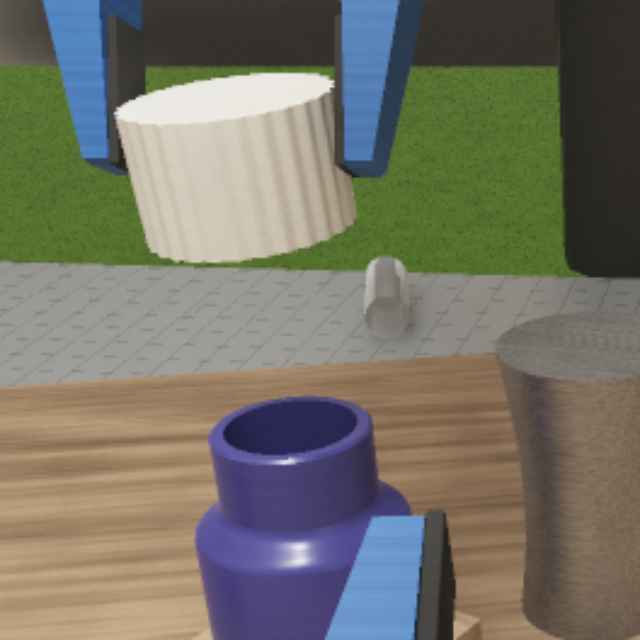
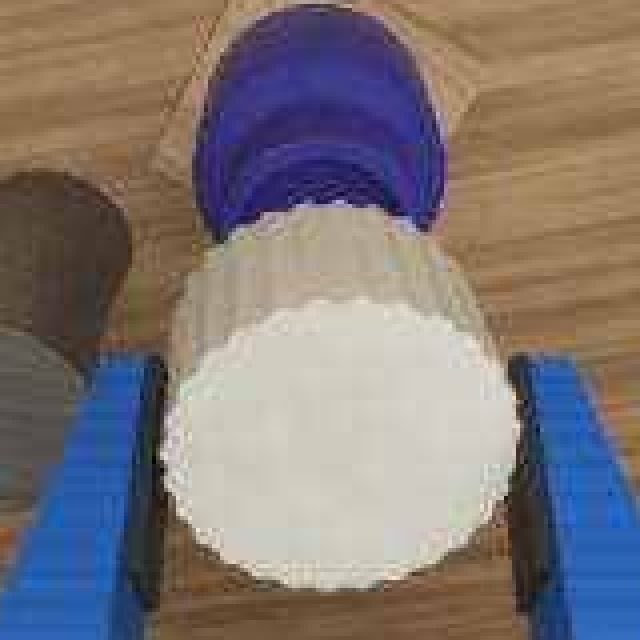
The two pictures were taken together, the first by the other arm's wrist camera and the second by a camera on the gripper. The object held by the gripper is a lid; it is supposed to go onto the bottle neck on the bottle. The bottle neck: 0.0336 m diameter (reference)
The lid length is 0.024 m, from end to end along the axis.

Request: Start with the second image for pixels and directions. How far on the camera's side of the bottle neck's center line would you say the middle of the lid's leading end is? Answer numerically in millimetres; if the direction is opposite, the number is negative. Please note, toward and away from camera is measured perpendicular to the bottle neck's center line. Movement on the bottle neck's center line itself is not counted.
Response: 7.2
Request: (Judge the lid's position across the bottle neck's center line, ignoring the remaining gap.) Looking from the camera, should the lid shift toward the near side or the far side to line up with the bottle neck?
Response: Far side
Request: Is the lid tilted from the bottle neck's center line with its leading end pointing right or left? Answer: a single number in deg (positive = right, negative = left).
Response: -3
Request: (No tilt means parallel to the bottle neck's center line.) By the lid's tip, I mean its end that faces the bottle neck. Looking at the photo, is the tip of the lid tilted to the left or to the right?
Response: To the left.
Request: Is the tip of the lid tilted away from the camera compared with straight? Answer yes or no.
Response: yes
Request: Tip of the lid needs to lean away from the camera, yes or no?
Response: No
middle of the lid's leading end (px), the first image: (253, 227)
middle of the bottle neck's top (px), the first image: (290, 426)
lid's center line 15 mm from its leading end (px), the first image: (236, 146)
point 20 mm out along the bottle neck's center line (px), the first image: (278, 334)
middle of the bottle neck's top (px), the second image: (322, 236)
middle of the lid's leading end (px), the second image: (325, 343)
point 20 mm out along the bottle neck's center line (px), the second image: (324, 298)
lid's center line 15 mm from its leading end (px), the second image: (336, 411)
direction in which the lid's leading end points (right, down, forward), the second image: [-0.08, -0.53, 0.84]
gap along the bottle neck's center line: 43.5 mm
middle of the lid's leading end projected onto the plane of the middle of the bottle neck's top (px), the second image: (319, 196)
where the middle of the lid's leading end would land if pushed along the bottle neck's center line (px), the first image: (284, 441)
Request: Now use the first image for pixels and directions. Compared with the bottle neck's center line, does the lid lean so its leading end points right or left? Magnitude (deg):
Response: 4 degrees right
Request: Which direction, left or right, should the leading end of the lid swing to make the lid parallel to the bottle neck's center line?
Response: left
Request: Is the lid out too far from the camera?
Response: No
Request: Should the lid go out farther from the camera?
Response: Yes
